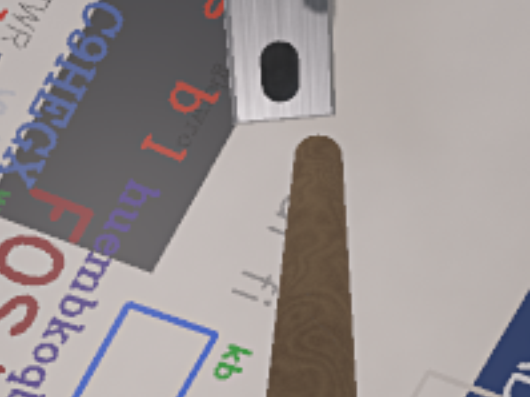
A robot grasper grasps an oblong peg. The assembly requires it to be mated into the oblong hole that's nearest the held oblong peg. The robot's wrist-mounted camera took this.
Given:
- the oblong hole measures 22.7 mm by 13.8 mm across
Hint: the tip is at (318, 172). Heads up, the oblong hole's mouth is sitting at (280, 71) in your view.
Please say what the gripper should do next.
Swing the oblong peg's rear end 8 degrees to the right, pivoting on its tip. Shift the oblong peg 4.1 mm to the left and 11.5 mm toward the viewer. Then guide it straight in.
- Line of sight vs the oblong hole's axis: 17 degrees
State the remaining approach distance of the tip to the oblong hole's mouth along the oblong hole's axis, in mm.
Unclear at this size: about 45 to 67 mm. A closer look would help.
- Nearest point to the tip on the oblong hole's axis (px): (293, 137)
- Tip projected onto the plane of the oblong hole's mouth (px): (298, 98)
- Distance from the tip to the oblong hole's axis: 12.2 mm
